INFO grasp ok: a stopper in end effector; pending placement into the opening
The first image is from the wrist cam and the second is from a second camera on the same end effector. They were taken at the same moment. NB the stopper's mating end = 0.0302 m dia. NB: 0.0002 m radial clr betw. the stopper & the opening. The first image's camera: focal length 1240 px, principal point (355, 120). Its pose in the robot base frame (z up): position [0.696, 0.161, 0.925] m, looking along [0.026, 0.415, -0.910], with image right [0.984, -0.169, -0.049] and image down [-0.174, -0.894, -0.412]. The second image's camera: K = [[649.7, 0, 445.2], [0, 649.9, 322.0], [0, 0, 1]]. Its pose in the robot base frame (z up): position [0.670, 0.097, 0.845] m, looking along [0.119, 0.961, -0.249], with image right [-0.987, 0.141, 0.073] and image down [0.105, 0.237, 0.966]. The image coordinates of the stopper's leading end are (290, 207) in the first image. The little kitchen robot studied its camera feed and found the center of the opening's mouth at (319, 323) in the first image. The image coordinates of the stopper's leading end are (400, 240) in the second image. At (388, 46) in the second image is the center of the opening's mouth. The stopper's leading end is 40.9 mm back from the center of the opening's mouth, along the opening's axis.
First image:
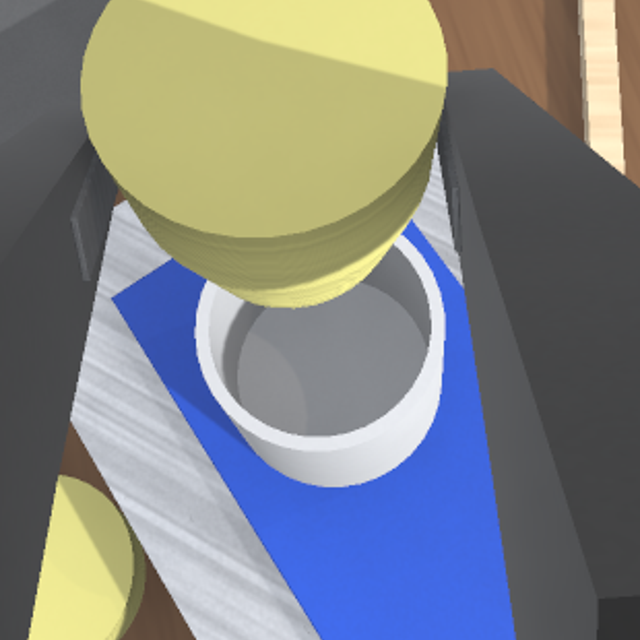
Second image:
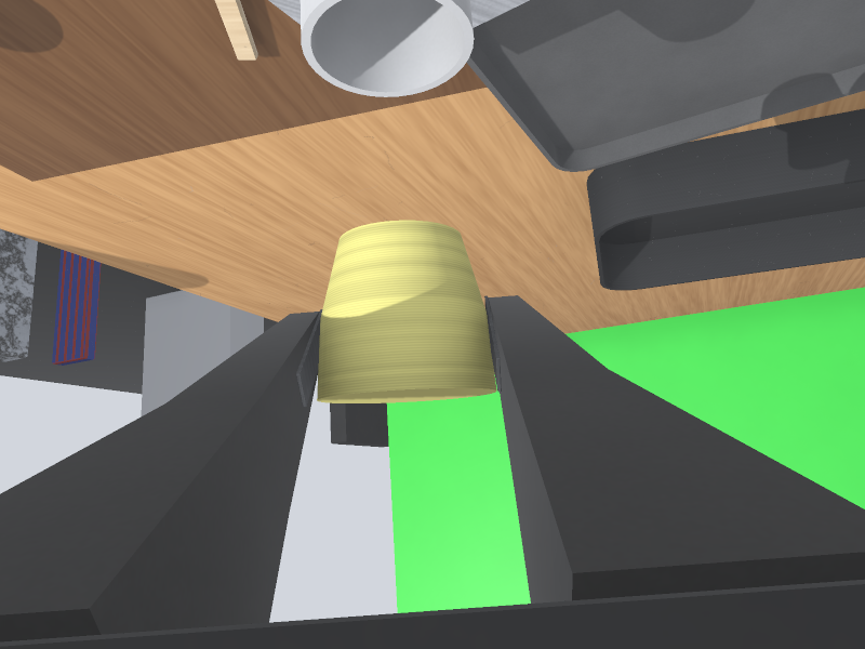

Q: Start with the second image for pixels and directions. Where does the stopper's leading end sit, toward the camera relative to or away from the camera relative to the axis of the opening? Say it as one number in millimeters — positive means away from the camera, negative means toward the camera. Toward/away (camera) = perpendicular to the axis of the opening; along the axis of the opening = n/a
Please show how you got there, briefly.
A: The second image: leading end at (400, 240), opening at (388, 46)
The first image: leading end at (290, 207), opening at (319, 323)
Let g be the gap along the axis, d the offset away from the second image's camera, and s the offset to the right in the second image
s ≈ 0.1 mm
In the second image it looks 33.5 mm out along the axis: 0.79 g + 0.61 d = 33.5
In the first image it looks 12.8 mm out along the axis: 0.27 g + 0.92 d + 0.29 s = 12.8
Solving: g = 41.0 mm, d = 1.9 mm
Final answer: +1.9

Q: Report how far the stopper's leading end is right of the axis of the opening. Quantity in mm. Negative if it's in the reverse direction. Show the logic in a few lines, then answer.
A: Leading end at (400, 240), opening at (388, 46)
Gap along the axis ≈ 40.9 mm
Pushed straight in, it lands at (389, 52)
Its miss has a component of 0.6 px right
Scale that way ≈ 4.96 px/mm
Offset = 0.6 / 4.96 = 0.1 mm
Final answer: +0.1

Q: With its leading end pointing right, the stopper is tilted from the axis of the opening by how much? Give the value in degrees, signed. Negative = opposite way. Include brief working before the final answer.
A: Leading end at (400, 240)
20 mm back along its center line: (405, 346)
If it were straight, that would be at (406, 344)
The difference has a component of 1.5 px left
At about 5.53 px/mm, that's 1.5 / 5.53 = 0.3 mm
Its rear end leans asin(0.3 / 20) = 1° that way, so its leading end points right
Final answer: +1

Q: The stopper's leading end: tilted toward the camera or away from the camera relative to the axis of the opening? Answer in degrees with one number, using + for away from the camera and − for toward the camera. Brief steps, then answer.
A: If it were straight, the stopper would be seen about 68° from end-on
It's seen about 72° from end-on
Its rear end leans 72 - 68 = 4° away from the camera, so its leading end points toward the camera
Final answer: -4

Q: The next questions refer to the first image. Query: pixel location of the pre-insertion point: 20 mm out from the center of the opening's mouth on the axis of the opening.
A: (307, 280)

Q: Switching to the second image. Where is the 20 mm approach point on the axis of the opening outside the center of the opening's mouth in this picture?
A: (393, 135)

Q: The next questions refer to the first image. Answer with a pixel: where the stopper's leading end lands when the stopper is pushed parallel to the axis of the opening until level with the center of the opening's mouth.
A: (319, 310)
